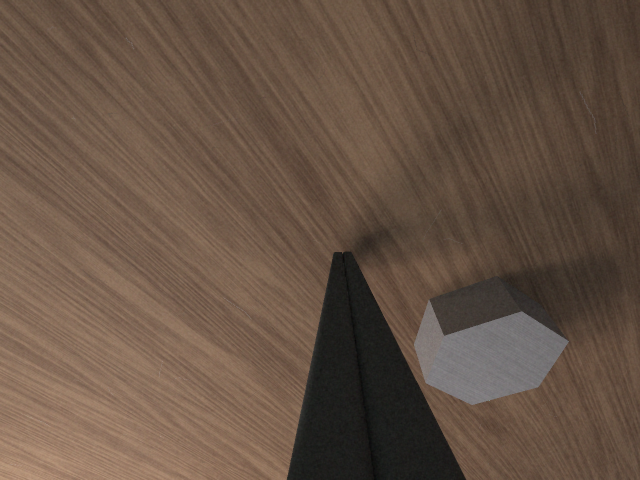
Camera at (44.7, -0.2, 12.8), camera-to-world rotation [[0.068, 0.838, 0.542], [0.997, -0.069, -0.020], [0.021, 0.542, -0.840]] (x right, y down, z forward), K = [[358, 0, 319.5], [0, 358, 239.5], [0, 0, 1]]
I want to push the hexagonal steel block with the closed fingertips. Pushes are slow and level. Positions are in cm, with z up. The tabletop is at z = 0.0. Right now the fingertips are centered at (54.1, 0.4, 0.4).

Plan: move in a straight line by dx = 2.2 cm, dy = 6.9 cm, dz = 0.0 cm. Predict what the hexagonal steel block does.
It slides, and turns clockwise by about 25° (seen from above).
